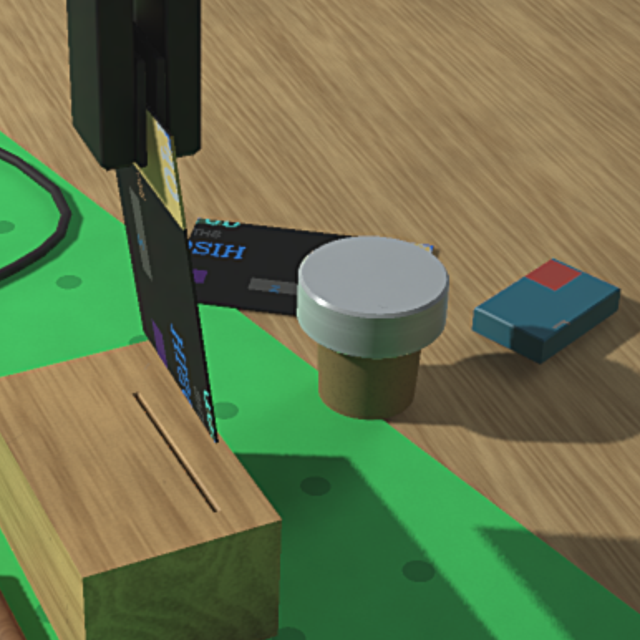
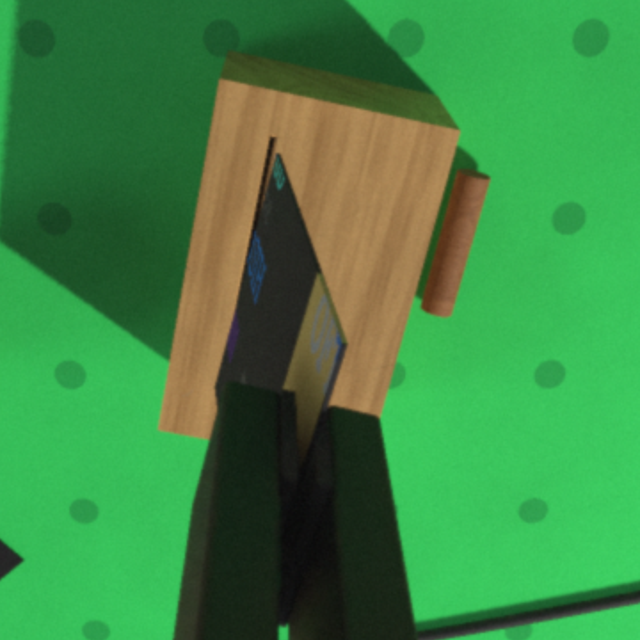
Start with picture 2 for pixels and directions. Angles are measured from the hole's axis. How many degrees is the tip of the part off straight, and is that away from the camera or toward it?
3°, toward the camera
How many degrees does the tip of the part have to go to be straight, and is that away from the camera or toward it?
3°, away from the camera
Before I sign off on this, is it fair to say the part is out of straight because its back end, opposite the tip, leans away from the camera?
Yes
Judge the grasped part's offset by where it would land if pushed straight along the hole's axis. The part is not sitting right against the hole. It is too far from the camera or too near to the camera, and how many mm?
Too near to the camera, by 2.6 mm.
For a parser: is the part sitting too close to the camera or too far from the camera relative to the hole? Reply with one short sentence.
It is too close to the camera.
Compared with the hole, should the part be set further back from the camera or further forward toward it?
Further back
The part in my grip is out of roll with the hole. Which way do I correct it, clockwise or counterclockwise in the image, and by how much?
Counterclockwise, by 3°.
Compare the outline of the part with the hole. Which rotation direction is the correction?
Counterclockwise
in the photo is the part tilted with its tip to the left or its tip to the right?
left
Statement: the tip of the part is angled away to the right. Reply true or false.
false
